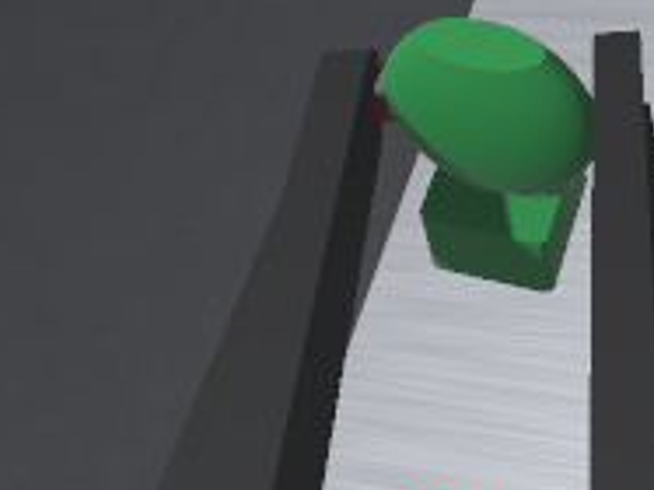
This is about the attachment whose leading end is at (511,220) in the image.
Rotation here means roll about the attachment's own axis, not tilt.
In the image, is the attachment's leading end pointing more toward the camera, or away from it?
away

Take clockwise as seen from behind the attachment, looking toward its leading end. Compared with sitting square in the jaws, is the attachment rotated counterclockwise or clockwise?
clockwise

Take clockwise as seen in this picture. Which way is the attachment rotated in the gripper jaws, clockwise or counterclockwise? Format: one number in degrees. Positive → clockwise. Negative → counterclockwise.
17

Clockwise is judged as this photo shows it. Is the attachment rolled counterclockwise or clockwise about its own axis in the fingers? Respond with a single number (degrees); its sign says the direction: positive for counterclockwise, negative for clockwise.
-17

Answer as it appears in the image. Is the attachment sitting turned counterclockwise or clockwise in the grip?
clockwise
